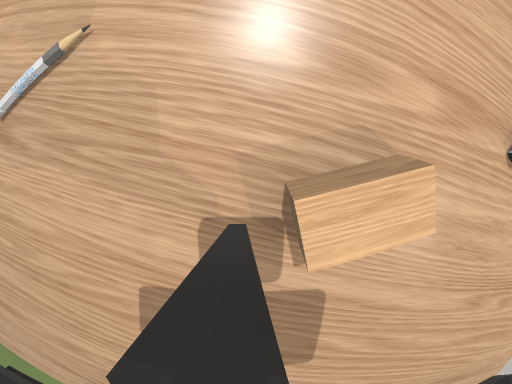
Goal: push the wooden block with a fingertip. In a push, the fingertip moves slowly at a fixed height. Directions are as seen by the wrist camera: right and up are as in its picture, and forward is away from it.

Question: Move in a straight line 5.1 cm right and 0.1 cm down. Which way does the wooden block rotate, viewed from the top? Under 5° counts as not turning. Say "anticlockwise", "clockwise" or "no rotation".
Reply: anticlockwise
